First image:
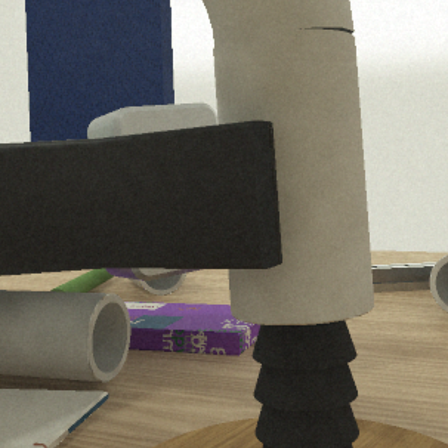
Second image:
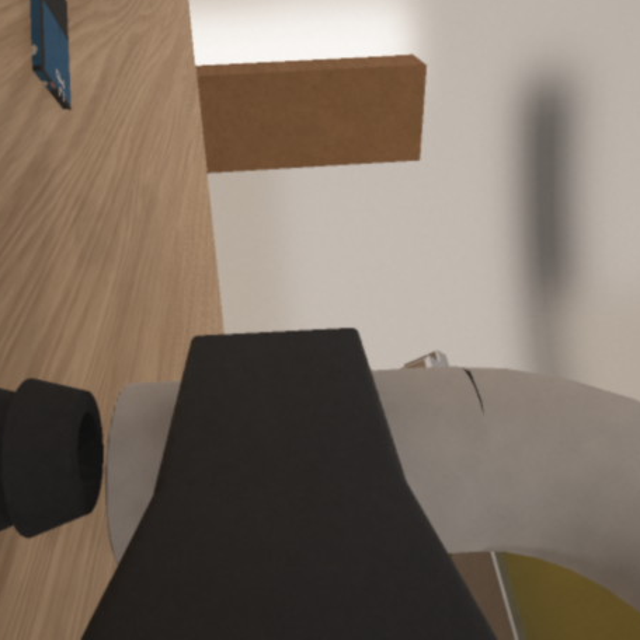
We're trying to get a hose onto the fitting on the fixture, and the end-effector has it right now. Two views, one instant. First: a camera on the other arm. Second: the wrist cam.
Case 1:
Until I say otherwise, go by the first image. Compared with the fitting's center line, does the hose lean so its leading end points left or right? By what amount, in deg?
2° right
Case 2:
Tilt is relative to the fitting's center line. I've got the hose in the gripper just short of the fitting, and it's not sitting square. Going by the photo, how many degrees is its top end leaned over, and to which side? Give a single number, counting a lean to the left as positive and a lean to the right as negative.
2°
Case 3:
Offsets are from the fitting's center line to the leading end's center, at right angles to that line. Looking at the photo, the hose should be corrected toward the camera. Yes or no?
No
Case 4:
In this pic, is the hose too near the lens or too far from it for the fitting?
Too near
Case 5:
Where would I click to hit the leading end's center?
(302, 309)
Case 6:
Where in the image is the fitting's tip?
(302, 317)
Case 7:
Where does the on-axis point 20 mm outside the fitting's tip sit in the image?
(298, 199)
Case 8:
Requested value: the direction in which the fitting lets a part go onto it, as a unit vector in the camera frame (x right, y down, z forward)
[0.03, 1.00, 0.01]
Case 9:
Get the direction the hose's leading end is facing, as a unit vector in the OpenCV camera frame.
[0.07, 1.00, -0.01]
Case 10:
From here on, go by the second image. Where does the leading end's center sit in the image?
(129, 474)
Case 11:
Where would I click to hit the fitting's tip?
(88, 451)
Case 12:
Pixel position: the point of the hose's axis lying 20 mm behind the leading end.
(289, 465)
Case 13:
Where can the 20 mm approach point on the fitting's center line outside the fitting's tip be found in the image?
(262, 436)
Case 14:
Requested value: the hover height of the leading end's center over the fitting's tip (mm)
3.0
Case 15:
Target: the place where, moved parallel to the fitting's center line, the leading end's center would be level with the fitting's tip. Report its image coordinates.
(104, 476)
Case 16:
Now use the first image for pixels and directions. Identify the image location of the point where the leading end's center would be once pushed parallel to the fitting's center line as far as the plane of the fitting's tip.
(303, 328)
